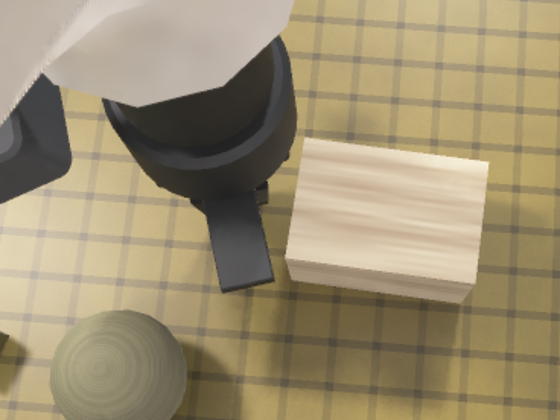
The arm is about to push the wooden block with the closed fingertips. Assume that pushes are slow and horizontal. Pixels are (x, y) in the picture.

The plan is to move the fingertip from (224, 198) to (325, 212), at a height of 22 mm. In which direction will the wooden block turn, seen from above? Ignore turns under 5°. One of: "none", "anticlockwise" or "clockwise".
none

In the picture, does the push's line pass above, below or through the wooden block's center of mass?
Through it

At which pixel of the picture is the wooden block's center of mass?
(385, 223)
